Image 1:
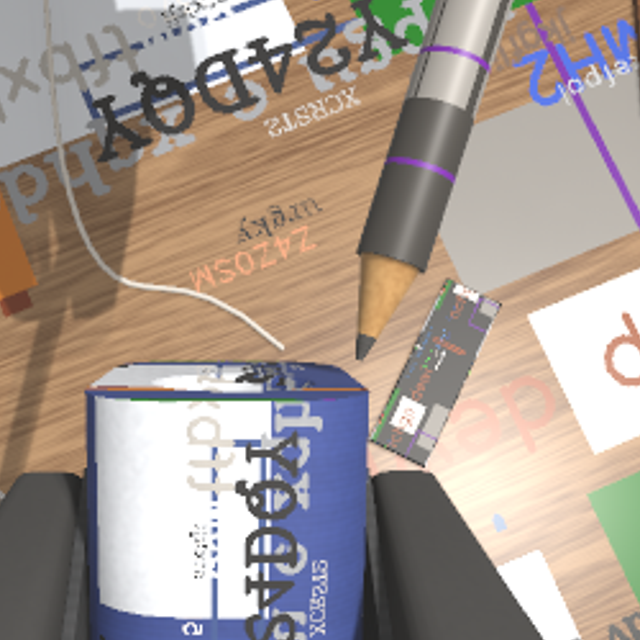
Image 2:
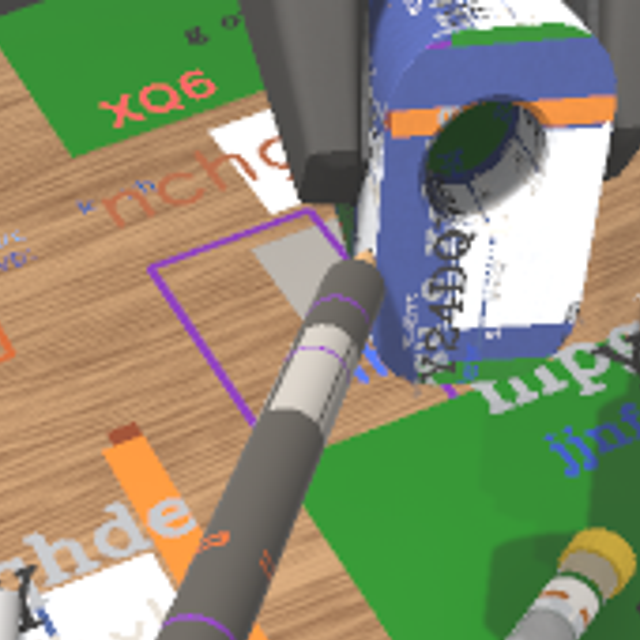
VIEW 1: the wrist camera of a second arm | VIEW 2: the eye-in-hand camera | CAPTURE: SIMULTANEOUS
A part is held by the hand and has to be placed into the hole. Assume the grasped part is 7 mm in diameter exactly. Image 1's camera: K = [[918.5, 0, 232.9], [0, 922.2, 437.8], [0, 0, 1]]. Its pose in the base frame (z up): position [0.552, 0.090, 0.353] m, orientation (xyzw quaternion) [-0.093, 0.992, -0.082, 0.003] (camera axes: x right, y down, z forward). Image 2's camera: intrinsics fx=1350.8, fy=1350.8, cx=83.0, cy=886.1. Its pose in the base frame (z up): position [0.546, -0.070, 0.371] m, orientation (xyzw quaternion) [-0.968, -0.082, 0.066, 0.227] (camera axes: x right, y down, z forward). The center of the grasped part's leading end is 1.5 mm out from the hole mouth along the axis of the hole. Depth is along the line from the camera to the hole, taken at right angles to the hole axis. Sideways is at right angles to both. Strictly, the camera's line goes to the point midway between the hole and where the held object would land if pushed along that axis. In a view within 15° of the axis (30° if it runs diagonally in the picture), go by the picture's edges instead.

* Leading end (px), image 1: [359, 360]
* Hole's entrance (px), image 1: [233, 382]
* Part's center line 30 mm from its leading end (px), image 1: [455, 59]
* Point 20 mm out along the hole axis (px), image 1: [234, 154]
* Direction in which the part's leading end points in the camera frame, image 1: [-0.30, 0.95, 0.08]
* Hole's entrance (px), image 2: [487, 170]
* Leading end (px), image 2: [370, 250]
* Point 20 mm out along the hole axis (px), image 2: [523, 235]
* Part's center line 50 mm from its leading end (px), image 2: [265, 493]
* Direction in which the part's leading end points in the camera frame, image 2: [0.32, -0.73, 0.61]
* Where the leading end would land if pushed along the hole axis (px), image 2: [368, 245]
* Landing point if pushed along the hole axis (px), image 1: [358, 375]
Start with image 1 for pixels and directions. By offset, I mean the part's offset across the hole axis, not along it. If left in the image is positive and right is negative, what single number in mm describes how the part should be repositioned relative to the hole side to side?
+11.8 mm
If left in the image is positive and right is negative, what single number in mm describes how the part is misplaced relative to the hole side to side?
-11.8 mm
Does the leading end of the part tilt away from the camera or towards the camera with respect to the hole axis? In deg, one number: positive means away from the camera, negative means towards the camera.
-6
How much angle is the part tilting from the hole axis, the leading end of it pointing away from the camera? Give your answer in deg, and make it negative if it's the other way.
-6
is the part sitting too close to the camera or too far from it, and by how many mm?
too far from the camera, 8.0 mm
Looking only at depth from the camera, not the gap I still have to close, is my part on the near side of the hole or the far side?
It's on the far side.
